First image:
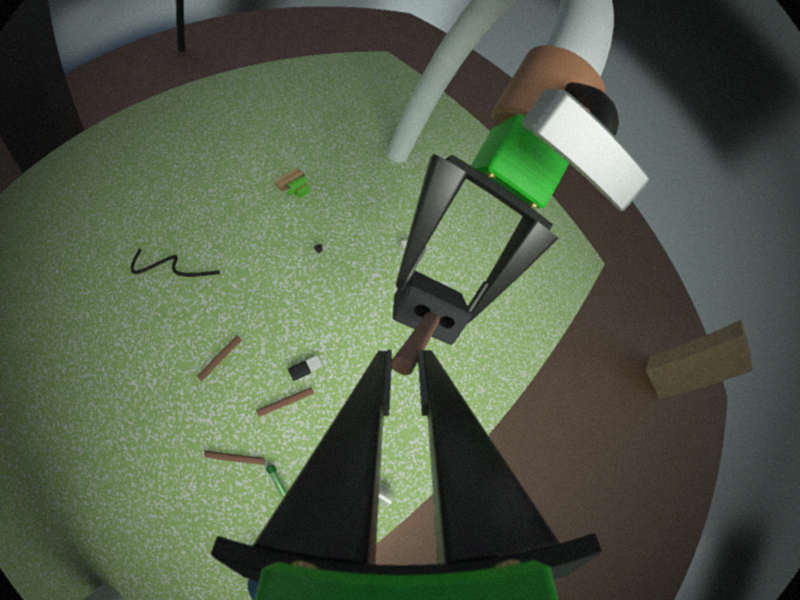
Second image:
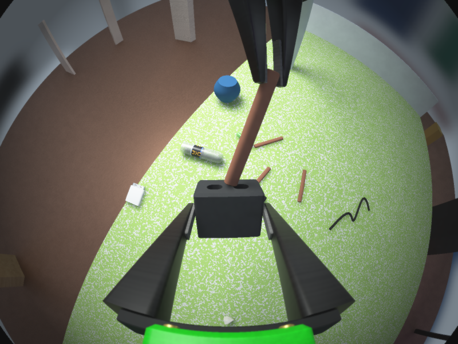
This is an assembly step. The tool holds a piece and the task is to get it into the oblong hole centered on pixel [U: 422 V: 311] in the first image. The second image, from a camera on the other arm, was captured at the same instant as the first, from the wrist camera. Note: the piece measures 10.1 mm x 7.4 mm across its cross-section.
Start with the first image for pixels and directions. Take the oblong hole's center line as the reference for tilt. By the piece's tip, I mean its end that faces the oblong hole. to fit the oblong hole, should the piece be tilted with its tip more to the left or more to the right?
left

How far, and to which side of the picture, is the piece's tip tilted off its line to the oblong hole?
12° to the right

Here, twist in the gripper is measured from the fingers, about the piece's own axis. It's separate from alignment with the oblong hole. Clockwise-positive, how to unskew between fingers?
-23°

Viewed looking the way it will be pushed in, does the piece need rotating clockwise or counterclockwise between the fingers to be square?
counterclockwise

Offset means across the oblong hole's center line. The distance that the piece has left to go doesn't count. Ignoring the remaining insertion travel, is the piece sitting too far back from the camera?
Yes.

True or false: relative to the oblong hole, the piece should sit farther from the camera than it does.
False

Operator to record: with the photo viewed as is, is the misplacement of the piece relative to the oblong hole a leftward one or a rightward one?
Rightward

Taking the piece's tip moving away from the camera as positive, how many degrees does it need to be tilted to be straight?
-16°

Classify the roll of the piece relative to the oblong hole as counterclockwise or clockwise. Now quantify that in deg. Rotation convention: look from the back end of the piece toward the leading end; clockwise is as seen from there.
6 deg counterclockwise
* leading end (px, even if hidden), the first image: (432, 318)
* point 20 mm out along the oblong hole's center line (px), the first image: (424, 325)
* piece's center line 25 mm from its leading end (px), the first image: (425, 328)
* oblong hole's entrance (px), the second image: (241, 186)
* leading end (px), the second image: (230, 183)
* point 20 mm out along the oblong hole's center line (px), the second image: (241, 159)
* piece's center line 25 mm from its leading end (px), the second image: (242, 152)
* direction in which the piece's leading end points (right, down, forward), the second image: [-0.32, 0.87, 0.38]
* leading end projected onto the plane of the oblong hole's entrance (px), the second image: (230, 186)
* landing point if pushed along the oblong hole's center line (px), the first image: (432, 316)
